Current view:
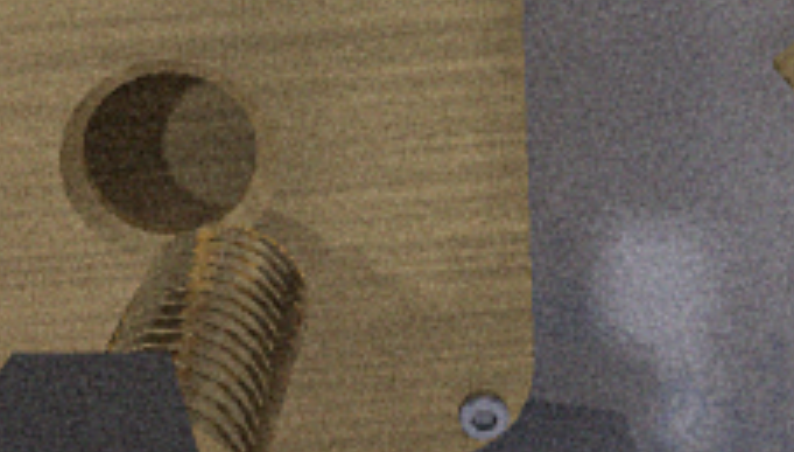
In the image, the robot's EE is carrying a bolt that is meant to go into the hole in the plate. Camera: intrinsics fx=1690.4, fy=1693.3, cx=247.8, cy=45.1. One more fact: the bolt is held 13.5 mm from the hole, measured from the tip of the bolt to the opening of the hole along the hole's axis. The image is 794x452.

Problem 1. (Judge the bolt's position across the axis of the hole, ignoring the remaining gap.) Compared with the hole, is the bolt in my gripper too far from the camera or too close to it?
It's too far from the camera.
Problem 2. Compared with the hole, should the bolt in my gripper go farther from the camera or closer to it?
It should go closer to the camera.
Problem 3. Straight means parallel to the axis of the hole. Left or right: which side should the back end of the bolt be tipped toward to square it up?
Right
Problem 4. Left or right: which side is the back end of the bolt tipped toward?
Left
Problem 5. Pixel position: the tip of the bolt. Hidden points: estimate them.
[227, 298]
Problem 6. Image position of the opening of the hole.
[169, 162]
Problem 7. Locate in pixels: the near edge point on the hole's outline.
[173, 79]
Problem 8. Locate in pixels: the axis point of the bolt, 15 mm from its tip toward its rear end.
[195, 376]
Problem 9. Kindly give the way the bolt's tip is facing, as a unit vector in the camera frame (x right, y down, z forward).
[0.17, -0.30, 0.94]
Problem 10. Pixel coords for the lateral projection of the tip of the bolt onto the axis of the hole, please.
[162, 221]
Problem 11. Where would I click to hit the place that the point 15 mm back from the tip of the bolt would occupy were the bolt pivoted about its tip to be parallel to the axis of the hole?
[225, 382]
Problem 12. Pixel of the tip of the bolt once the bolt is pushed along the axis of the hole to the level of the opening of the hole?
[229, 234]
